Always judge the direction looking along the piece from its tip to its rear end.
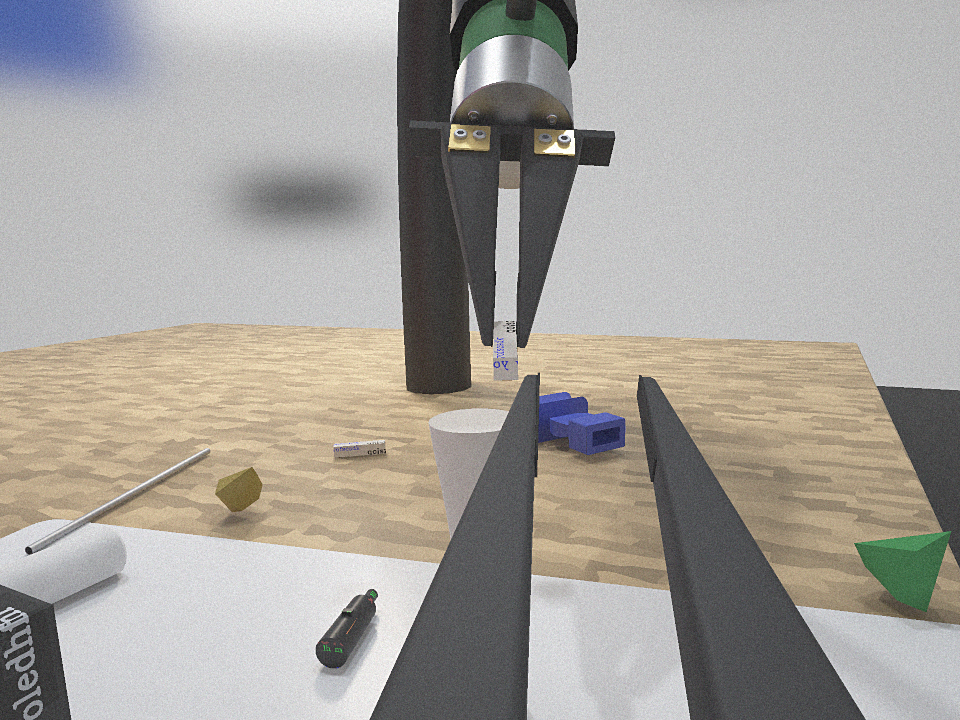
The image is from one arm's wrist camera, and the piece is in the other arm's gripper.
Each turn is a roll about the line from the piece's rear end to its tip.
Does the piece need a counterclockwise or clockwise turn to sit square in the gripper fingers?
clockwise

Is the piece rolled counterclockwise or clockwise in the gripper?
counterclockwise
